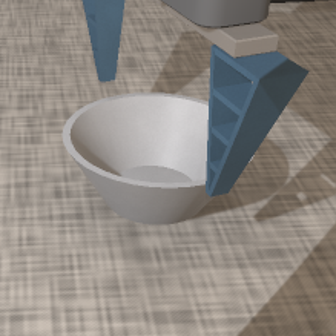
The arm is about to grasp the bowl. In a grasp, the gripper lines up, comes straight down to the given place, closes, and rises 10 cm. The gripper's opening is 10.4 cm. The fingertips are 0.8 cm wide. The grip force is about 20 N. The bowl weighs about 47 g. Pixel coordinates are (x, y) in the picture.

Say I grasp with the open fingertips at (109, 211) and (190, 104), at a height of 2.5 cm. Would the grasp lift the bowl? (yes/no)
yes
